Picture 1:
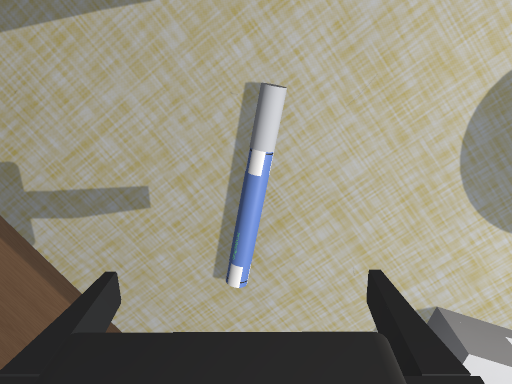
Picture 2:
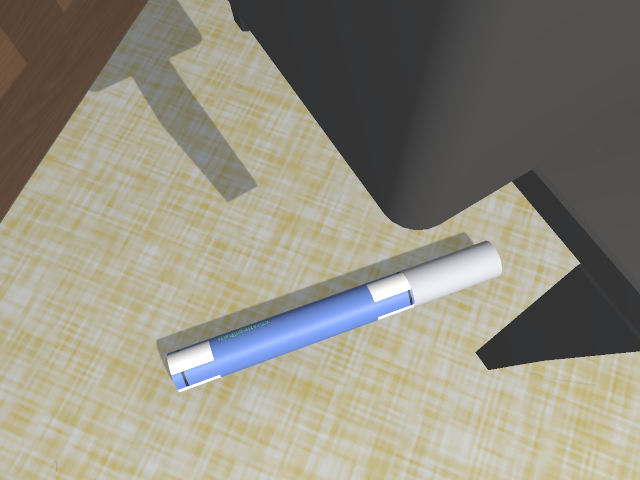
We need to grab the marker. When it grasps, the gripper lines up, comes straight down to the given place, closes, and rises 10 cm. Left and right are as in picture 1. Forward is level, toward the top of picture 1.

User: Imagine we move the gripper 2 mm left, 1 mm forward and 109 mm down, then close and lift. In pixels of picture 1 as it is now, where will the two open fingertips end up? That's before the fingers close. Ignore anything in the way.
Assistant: [174, 191] and [323, 189]

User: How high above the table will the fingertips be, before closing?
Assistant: 18 mm

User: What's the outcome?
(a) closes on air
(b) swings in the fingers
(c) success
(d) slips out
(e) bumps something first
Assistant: a
